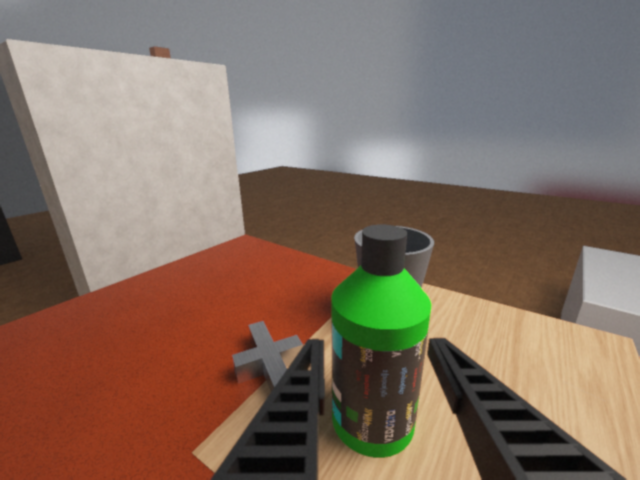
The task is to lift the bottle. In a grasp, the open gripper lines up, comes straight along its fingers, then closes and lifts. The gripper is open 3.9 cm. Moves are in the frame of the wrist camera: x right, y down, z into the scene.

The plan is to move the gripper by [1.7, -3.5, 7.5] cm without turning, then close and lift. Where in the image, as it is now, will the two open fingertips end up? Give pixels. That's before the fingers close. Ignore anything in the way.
[349, 249] and [412, 248]

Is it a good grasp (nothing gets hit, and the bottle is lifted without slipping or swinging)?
No
